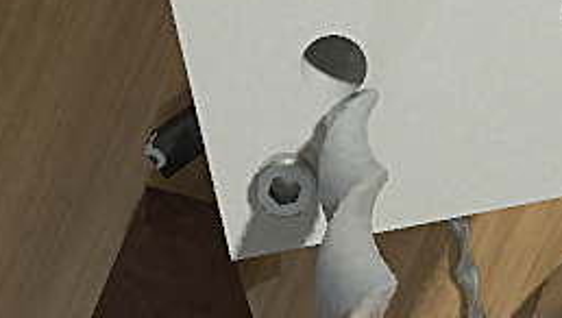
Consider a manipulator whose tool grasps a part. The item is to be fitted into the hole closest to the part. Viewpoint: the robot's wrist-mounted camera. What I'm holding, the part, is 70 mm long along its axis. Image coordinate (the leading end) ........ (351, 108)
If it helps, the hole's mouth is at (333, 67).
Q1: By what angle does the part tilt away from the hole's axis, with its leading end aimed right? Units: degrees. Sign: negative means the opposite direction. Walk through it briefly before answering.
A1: Leading end at (351, 108)
20 mm back along its center line: (355, 267)
If it were straight, that would be at (334, 251)
The difference has a component of 23.9 px right
At about 17.29 px/mm, that's 23.9 / 17.29 = 1.4 mm
Its back end leans asin(1.4 / 20) = 4° that way, so its leading end points left
Final answer: -4

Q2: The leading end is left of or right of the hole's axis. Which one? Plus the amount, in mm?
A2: 1.8 mm right

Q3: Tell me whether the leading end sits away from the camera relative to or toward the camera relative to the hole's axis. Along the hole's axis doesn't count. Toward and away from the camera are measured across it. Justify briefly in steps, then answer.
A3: Leading end at (351, 108), hole at (333, 67)
Gap along the axis ≈ 1.5 mm
Pushed straight in, it lands at (352, 100)
Its miss has a component of 30.4 px away from the camera
Scale that way ≈ 12.66 px/mm
Offset = 30.4 / 12.66 = 2.4 mm
Final answer: Away

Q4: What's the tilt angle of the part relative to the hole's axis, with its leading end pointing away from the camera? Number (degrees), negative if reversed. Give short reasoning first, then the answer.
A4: Leading end at (351, 108)
20 mm back along its center line: (355, 267)
If it were straight, that would be at (334, 251)
The difference has a component of 13.6 px away from the camera
At about 16.2 px/mm, that's 13.6 / 16.2 = 0.8 mm
Its back end leans asin(0.8 / 20) = 2° that way, so its leading end points toward the camera
Final answer: -2
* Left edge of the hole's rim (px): (300, 62)
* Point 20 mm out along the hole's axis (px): (310, 196)
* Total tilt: 5°
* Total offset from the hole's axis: 3.0 mm
